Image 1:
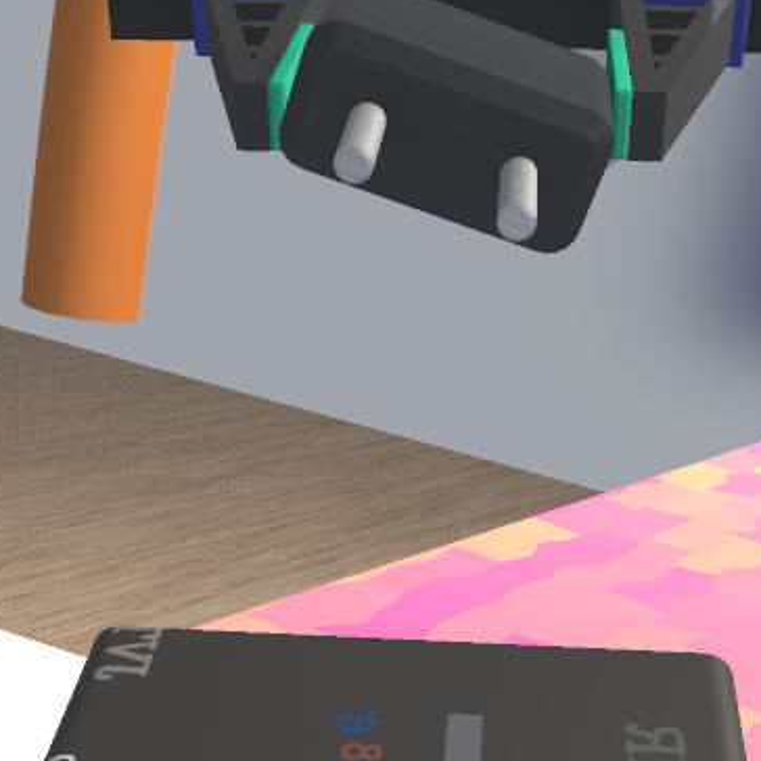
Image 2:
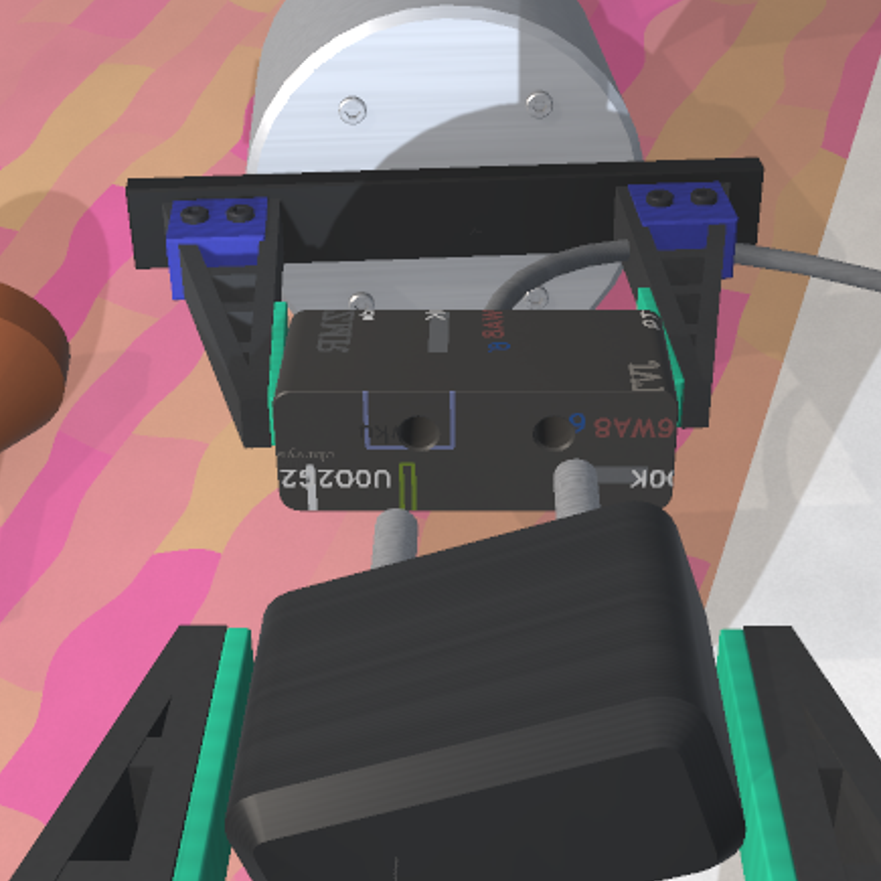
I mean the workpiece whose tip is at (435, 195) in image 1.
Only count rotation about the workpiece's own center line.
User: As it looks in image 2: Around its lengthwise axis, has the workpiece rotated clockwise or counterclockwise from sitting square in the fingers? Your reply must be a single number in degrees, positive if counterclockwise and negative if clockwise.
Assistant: +18
